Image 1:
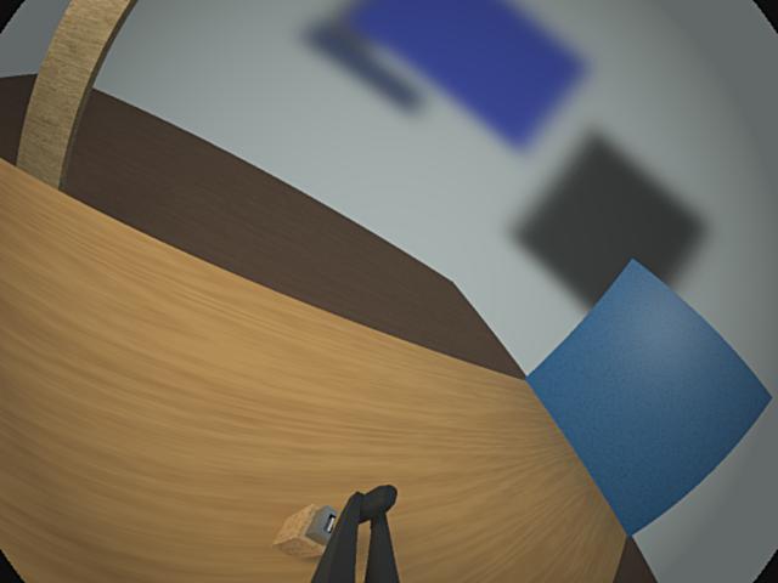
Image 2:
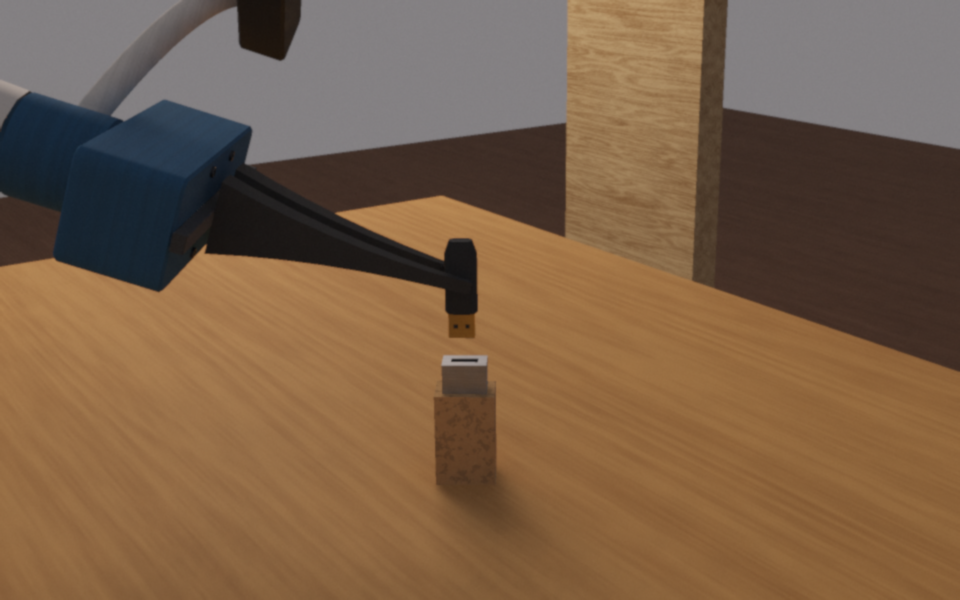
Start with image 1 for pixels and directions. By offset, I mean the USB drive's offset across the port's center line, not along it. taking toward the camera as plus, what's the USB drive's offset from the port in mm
+1 mm
